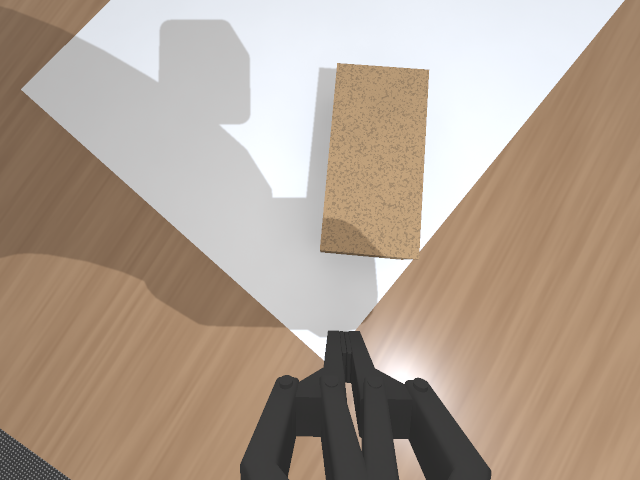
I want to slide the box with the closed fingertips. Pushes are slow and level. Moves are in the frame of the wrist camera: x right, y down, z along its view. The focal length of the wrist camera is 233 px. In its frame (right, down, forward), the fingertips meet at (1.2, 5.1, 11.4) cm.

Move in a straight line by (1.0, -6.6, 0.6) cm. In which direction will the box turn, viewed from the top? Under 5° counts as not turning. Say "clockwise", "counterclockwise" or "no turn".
no turn

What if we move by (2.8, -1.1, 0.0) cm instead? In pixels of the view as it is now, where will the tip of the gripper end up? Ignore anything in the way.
(400, 322)

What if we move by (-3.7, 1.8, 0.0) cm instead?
(268, 381)
